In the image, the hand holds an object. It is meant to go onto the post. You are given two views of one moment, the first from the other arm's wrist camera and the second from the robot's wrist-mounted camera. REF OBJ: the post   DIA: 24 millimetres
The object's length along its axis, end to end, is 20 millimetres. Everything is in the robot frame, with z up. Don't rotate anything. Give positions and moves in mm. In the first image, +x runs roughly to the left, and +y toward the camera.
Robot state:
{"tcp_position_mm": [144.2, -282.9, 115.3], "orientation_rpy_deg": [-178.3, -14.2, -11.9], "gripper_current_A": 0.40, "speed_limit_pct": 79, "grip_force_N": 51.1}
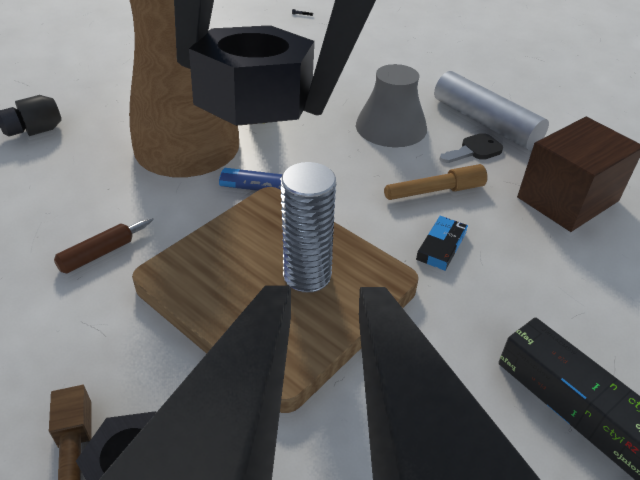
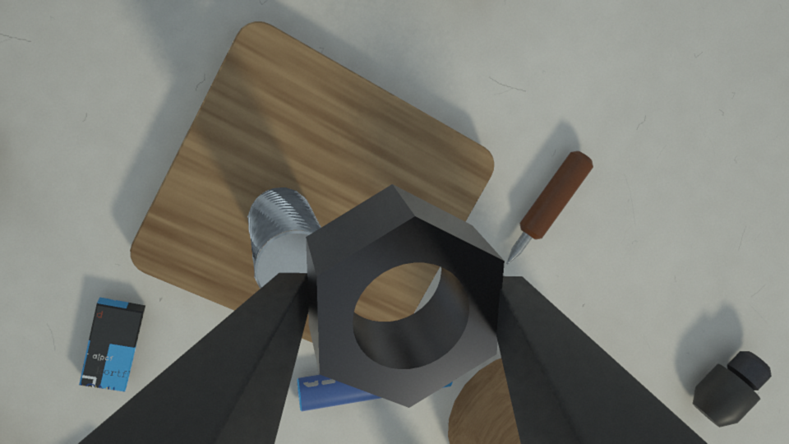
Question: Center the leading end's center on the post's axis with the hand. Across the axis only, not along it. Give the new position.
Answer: [124.1, -290.0, 115.3]
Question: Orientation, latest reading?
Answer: [-178.3, -14.2, -11.9]
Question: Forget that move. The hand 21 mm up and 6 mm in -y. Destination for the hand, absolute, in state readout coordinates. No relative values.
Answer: [144.2, -288.9, 136.3]
